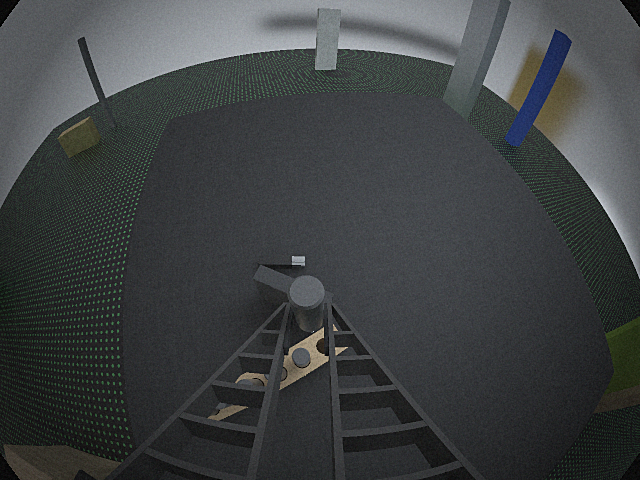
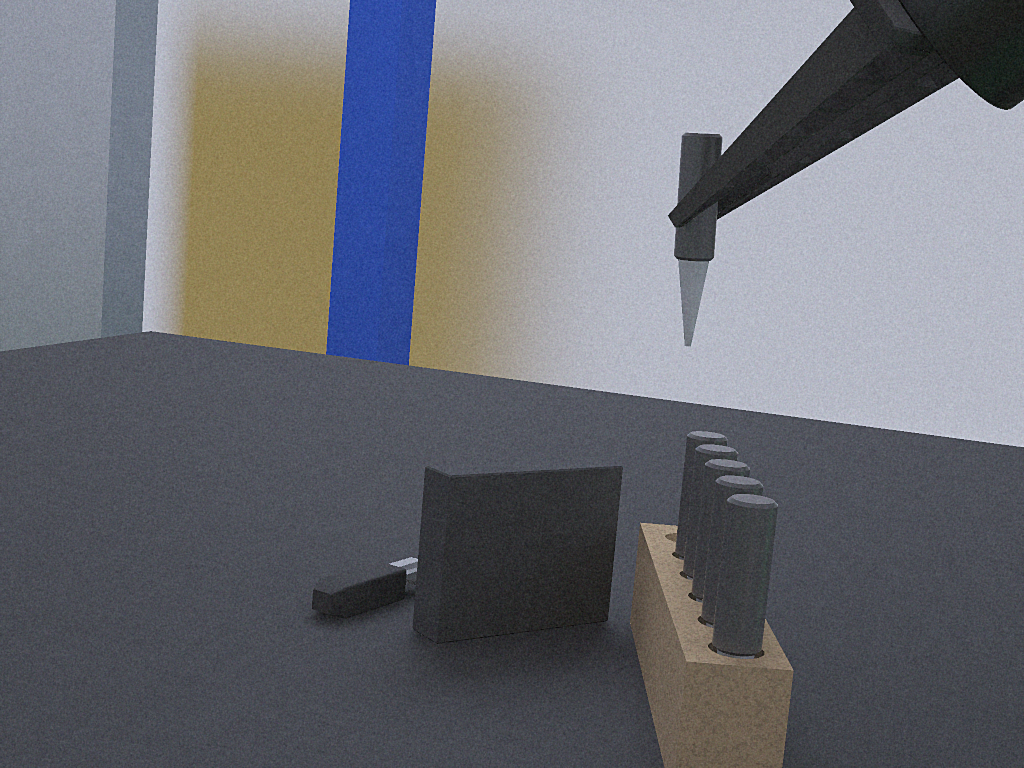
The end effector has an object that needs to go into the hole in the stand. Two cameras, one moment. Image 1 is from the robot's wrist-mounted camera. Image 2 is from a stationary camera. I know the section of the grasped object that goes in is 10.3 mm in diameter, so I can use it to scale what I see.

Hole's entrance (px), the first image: (324, 345)
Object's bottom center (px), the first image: (311, 331)
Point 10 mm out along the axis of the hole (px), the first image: (325, 344)
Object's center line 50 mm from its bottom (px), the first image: (308, 307)
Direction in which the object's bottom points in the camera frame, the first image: [0.00, 0.55, 0.84]
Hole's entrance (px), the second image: (686, 538)
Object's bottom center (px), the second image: (687, 346)
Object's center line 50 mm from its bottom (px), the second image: (698, 194)
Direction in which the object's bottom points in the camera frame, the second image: [-0.05, 0.98, 0.18]
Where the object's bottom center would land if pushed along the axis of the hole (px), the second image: (667, 544)
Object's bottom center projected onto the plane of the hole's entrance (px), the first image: (310, 344)
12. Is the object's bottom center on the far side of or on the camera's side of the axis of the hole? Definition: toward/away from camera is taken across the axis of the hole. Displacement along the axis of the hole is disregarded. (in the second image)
Camera's side
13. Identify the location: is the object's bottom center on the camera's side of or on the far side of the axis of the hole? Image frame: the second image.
Camera's side
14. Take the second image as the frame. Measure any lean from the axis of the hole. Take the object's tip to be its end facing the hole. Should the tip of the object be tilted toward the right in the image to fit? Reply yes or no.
no
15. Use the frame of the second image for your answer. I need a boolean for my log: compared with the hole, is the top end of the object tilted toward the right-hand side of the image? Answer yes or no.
no
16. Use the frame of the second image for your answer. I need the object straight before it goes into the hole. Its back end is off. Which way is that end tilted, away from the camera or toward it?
Toward the camera.
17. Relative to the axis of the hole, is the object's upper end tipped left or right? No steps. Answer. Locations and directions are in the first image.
Left
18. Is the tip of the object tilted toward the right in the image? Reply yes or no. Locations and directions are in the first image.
yes
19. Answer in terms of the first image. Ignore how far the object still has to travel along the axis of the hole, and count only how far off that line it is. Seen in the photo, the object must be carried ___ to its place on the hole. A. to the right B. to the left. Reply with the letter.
A
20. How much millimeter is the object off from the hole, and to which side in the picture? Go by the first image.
12.5 mm to the left
